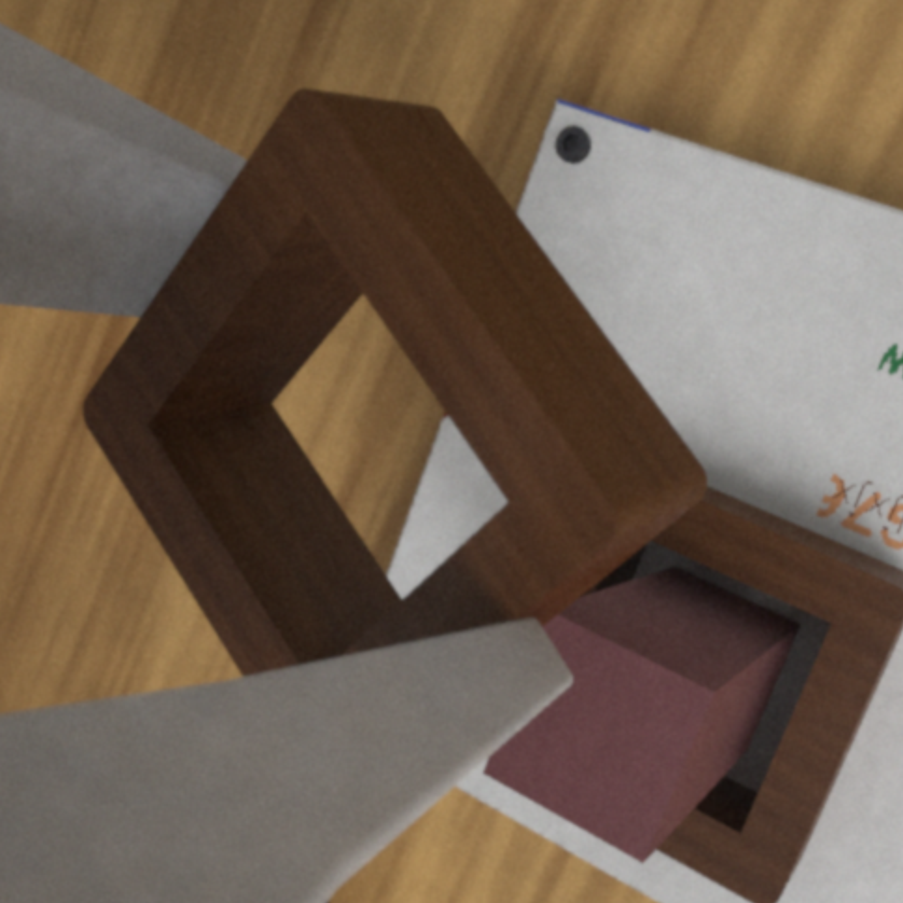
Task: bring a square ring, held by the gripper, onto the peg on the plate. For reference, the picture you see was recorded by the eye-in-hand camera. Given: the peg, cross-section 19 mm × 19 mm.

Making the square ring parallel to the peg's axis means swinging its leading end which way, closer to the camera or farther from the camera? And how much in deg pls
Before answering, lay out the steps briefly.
Leading end at [425, 431]
10 mm back along its center line: [355, 448]
If it were straight, that would be at [370, 429]
The difference has a component of 21.4 px farther from the camera
At about 9.93 px/mm, that's 21.4 / 9.93 = 2.2 mm
Its rear end leans asin(2.2 / 10) = 13° that way, so its leading end points closer to the camera
Final answer: farther, 13°
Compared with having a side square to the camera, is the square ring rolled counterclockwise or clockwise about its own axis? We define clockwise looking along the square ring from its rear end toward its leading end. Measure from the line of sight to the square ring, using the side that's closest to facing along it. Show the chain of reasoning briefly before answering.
Across its leading end, its midline runs from [306, 257] to [554, 618]
Square to the camera, that would run from [370, 208] to [479, 648]
So it's rolled about 26° counterclockwise
Final answer: counterclockwise
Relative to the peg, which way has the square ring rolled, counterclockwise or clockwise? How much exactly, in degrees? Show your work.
Across its leading end, its midline runs from [306, 257] to [554, 618]
Matched to the peg, that would run from [266, 352] to [613, 525]
So it's rolled about 31° clockwise
Final answer: clockwise, 31°
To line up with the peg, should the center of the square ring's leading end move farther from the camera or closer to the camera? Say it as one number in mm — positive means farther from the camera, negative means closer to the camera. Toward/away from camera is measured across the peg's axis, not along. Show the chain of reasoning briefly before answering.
Leading end at [425, 431], peg at [593, 734]
Gap along the axis ≈ 9.8 mm
Pushed straight on, it lands at [471, 433]
Its miss has a component of 41.7 px farther from the camera
Scale that way ≈ 8.94 px/mm
Offset = 41.7 / 8.94 = 4.7 mm
Final answer: -4.7
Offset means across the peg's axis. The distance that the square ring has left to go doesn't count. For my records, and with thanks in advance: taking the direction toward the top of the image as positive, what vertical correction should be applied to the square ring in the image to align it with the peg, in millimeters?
-32.8 mm
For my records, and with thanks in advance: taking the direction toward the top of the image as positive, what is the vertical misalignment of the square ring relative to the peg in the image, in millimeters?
+32.8 mm
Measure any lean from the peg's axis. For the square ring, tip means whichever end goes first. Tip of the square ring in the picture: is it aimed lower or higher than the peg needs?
higher
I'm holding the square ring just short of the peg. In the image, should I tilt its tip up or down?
Down
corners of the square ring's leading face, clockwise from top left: [431, 95], [719, 485], [421, 724], [204, 390]
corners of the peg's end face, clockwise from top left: [546, 608], [714, 692], [643, 863], [482, 773]
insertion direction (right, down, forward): [0.37, -0.03, 0.93]
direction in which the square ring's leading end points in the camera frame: [0.52, -0.19, 0.83]
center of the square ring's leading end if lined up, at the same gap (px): [556, 759]
